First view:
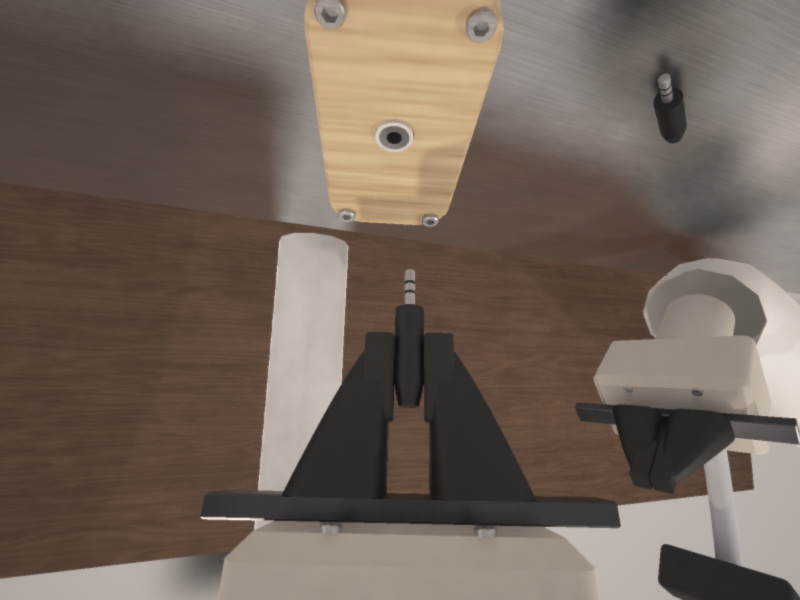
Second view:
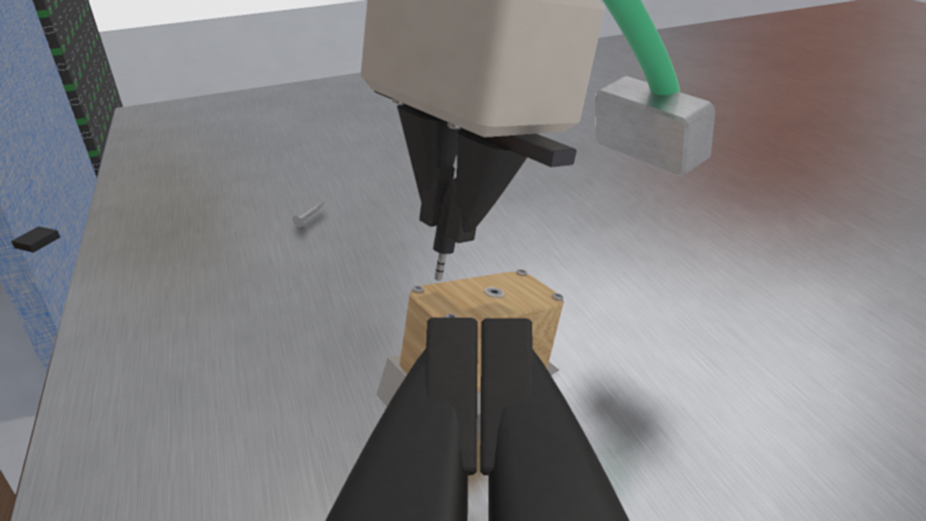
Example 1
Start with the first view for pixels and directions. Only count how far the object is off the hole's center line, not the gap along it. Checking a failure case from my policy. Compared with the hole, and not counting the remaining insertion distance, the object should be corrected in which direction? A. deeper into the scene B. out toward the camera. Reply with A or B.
B
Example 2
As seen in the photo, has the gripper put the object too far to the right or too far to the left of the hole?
It has put it too far to the right.
